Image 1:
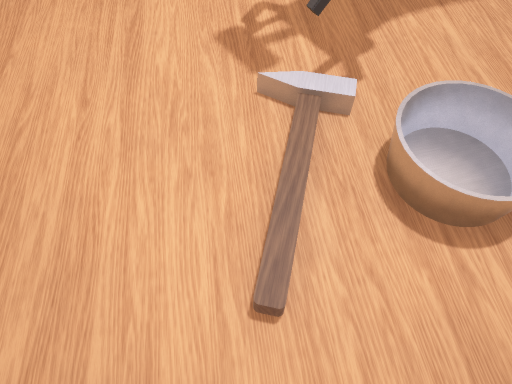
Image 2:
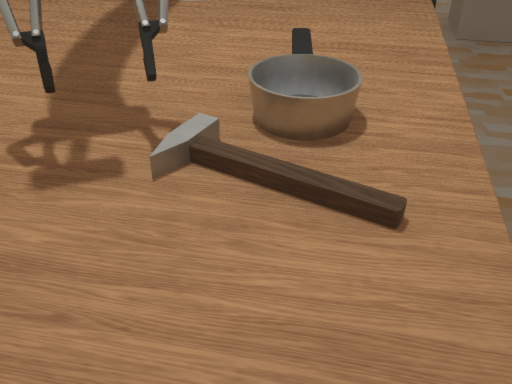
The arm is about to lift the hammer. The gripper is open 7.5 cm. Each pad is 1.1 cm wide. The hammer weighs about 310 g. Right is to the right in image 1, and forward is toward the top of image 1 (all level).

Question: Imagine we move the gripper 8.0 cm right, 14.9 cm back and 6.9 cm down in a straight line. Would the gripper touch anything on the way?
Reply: Yes
